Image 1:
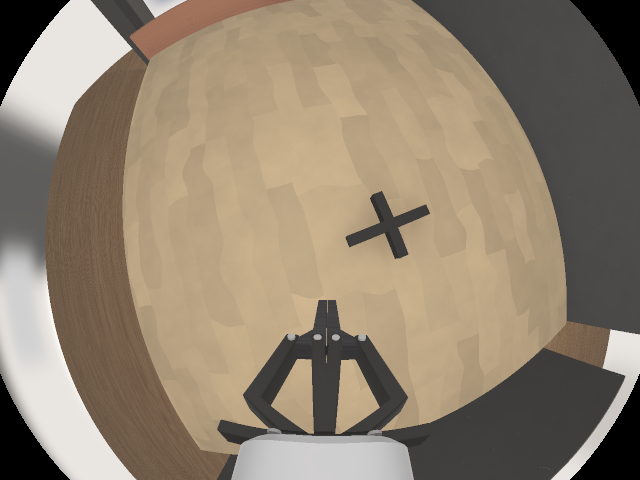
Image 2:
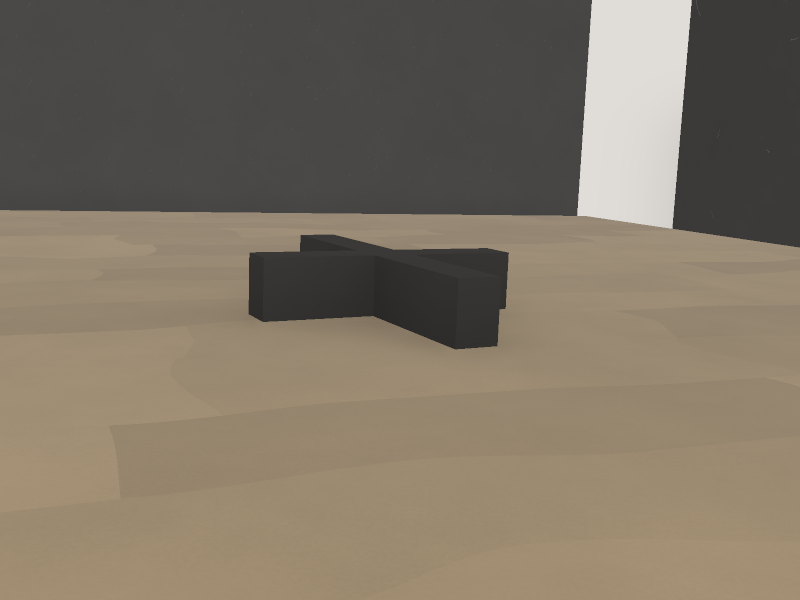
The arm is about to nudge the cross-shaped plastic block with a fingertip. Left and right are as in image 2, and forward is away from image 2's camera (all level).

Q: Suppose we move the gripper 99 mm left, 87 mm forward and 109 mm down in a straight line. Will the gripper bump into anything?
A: No.
